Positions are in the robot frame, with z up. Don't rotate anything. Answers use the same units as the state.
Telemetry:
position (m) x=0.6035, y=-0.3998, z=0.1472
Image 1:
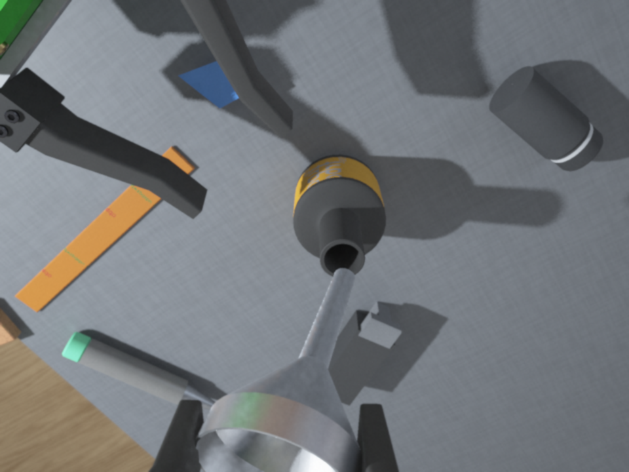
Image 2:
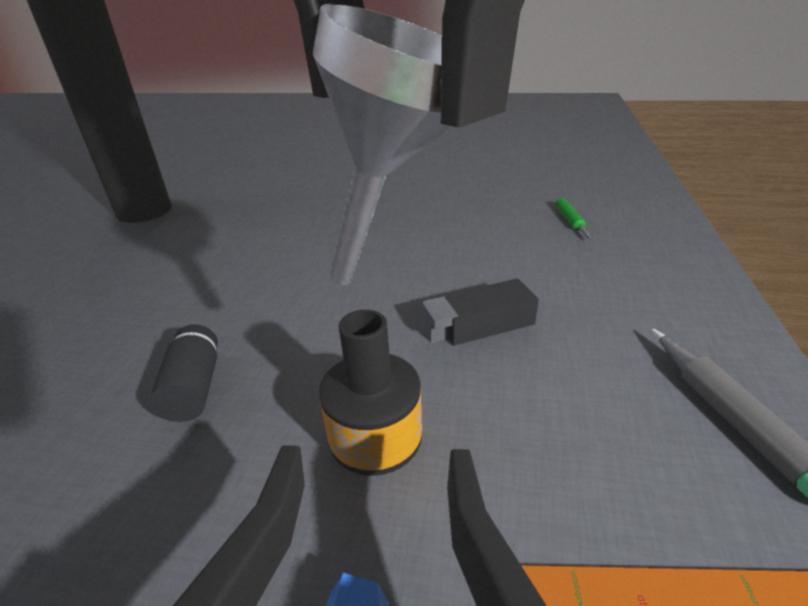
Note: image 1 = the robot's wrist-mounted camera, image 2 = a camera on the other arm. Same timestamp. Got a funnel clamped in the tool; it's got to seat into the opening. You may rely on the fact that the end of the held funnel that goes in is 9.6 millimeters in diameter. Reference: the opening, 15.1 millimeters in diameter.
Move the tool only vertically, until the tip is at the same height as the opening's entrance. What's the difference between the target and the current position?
x=0.0000, y=0.0000, z=-0.0243
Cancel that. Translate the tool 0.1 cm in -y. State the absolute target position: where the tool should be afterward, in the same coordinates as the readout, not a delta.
x=0.6035, y=-0.4008, z=0.1472
